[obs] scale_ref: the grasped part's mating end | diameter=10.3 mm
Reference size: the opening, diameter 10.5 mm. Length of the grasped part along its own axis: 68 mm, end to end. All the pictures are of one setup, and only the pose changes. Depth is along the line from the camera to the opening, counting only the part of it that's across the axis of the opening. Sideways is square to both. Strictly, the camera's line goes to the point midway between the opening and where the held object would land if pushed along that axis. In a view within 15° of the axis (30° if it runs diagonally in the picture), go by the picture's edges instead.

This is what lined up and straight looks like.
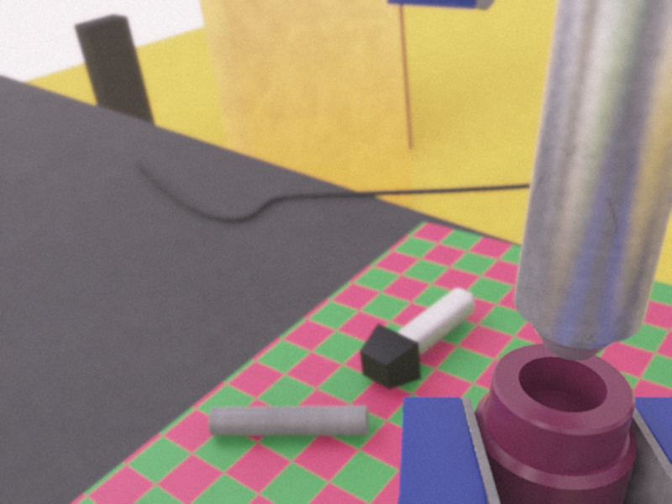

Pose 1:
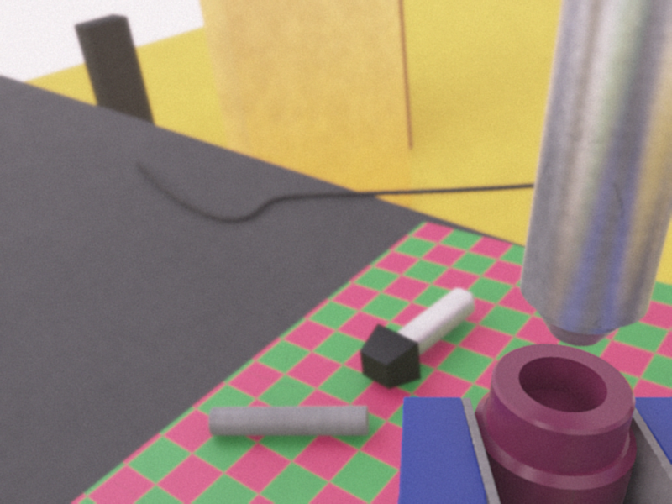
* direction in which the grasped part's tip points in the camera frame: [0.00, 0.87, 0.49]
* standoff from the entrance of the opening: 6.9 mm

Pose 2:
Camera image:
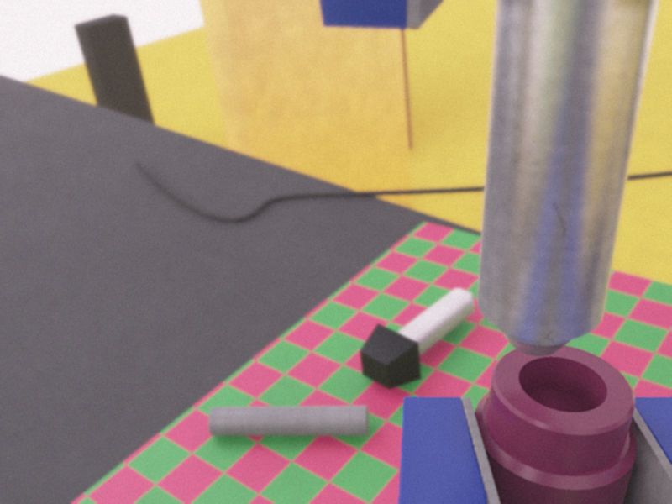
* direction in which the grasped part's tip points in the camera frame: [0.05, 0.86, 0.51]
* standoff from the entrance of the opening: 5.2 mm
